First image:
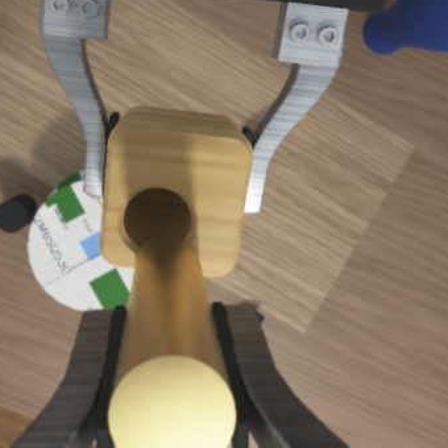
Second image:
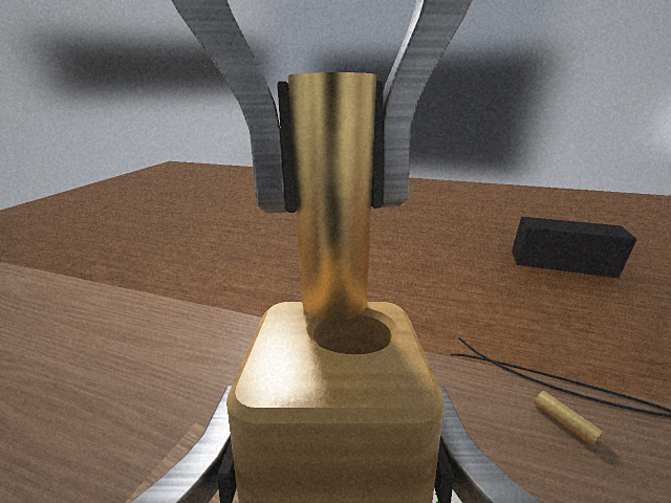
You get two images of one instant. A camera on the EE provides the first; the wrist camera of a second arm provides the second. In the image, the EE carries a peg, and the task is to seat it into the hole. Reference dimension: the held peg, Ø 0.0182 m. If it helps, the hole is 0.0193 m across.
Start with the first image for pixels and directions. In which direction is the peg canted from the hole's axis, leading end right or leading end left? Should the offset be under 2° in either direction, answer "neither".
neither

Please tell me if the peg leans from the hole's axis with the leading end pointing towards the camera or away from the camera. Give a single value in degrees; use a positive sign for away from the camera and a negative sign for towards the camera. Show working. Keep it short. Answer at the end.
Leading end at (167, 265)
50 mm back along its center line: (171, 390)
If it were straight, that would be at (163, 431)
The difference has a component of 38.1 px towards the camera
At about 5.32 px/mm, that's 38.1 / 5.32 = 7.2 mm
Its tail end leans asin(7.2 / 50) = 8° that way, so its leading end points away from the camera
So: 8

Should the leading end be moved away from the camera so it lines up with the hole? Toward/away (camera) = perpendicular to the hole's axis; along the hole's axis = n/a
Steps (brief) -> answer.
The first image: leading end at (167, 265), hole at (157, 222)
The second image: leading end at (334, 300), hole at (352, 327)
Let g be the gap along the axis, d the offset away from the first image's camera, and s the offset to the right in the first image
s ≈ 3.6 mm
In the first image it looks 11.5 mm out along the axis: 0.41 g + 0.91 d - 0.03 s = 11.5
In the second image it looks 7.1 mm out along the axis: 0.86 g + 0.5 d - 0.06 s = 7.1
Solving: g = 1.5 mm, d = 12.1 mm
So: no

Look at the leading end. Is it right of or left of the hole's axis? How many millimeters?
3.6 mm right
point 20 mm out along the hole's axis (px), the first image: (153, 259)
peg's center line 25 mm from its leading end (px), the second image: (333, 215)
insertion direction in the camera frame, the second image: [0.00, 0.96, 0.29]
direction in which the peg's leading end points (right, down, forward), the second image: [0.01, 0.90, 0.43]
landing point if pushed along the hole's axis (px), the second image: (334, 305)
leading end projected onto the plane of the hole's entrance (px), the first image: (167, 263)
